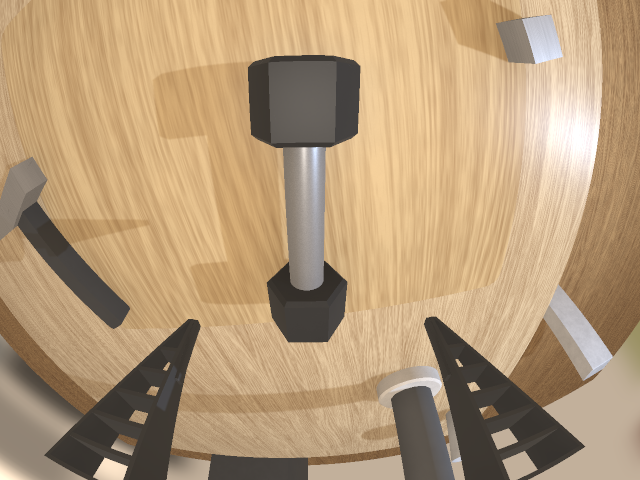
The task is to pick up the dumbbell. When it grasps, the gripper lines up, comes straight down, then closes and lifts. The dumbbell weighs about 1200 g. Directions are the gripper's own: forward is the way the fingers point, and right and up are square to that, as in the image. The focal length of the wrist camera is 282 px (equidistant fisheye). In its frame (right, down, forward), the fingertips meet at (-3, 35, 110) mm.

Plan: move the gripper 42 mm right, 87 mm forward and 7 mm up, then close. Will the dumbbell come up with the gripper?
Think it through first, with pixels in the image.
Open fingertips: (302, 213) and (441, 214)
Their height above the table: 20 mm
Way in: a finger hits the dumbbell at (301, 223).
Answer: No

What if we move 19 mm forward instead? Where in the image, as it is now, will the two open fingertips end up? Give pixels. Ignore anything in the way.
(210, 293) and (412, 291)

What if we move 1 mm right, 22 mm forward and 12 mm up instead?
(208, 269) and (417, 267)
